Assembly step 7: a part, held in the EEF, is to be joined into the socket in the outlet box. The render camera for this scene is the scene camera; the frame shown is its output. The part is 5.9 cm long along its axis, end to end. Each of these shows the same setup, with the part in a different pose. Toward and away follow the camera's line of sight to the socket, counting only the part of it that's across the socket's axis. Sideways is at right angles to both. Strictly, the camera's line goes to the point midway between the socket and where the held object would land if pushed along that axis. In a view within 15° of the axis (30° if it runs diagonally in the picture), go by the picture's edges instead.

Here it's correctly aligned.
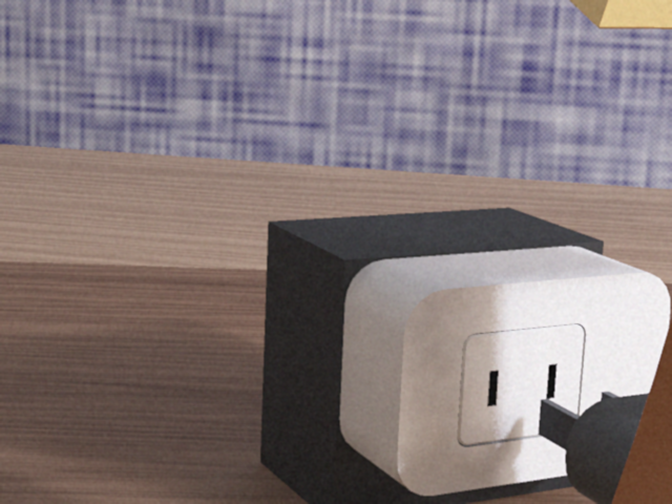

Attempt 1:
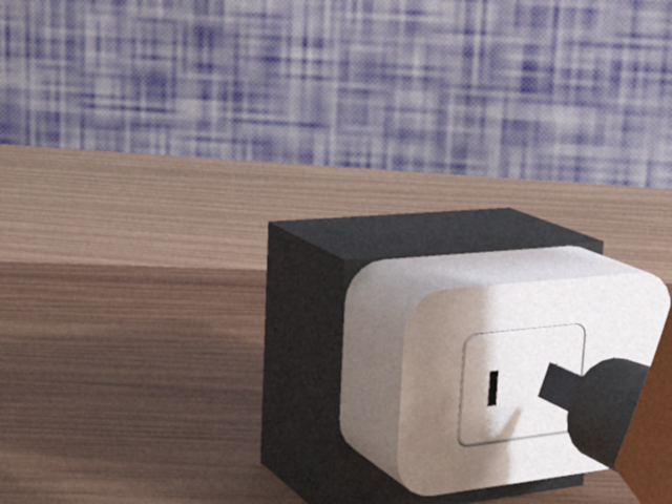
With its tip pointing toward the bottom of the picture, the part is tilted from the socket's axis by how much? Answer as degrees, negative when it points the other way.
1.4
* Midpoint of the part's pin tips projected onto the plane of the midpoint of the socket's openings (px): (521, 360)
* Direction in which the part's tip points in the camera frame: [-0.43, -0.19, 0.88]

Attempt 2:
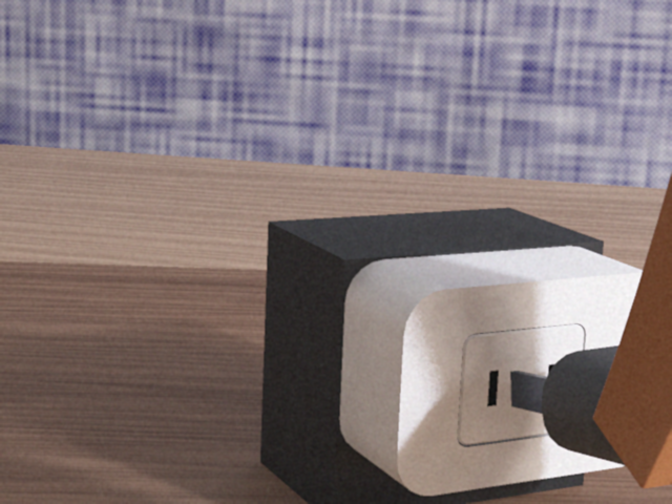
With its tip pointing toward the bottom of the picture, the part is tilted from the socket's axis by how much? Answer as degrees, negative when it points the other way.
10.1
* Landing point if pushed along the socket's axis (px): (523, 374)
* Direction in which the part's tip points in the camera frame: [-0.50, -0.05, 0.86]
